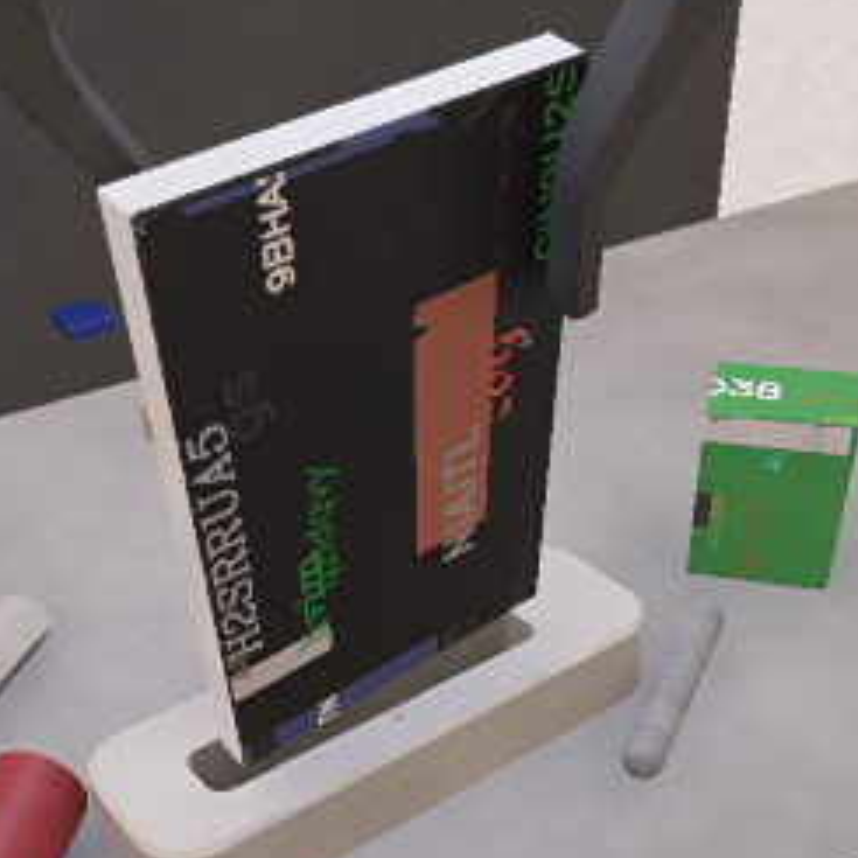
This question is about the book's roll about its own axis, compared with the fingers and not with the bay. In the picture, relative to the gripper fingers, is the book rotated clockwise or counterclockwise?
It's rotated counterclockwise.
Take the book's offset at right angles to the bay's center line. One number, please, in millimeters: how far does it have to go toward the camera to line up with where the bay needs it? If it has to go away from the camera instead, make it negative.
+2.7 mm
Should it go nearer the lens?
Yes
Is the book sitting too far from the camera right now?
Yes
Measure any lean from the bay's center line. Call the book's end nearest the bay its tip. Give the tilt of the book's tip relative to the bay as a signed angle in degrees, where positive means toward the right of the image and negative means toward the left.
-2°
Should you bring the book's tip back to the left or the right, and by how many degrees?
The right, 2°
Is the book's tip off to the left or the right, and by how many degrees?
The left, 2°
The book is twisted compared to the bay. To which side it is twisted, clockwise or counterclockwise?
Counterclockwise
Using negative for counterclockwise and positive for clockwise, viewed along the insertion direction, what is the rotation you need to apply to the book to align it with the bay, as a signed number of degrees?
+2°
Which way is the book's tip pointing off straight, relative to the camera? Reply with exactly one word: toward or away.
away
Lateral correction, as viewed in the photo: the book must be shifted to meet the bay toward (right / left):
Left
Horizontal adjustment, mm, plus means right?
-4.1 mm
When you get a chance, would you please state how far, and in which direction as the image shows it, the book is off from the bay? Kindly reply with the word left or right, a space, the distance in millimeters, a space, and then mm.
right 4.1 mm
